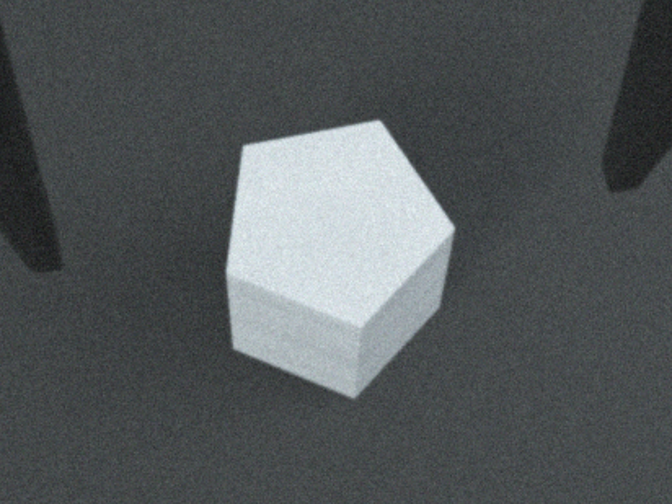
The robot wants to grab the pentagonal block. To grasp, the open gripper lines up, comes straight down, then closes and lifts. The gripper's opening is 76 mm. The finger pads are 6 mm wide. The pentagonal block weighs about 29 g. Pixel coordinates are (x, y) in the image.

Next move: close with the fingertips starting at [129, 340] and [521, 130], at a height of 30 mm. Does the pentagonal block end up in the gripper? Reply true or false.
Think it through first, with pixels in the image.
Way in: clear.
The fingers overlap it by 3 mm from their tips.
Width at the pads: 35 mm
Once gripped, the pads press on it head-on.
Weight: about 29 g
Center of mass: [331, 259], 2 mm horizontally from the middle of where it's gripped
The pads can hold that.
Answer: true
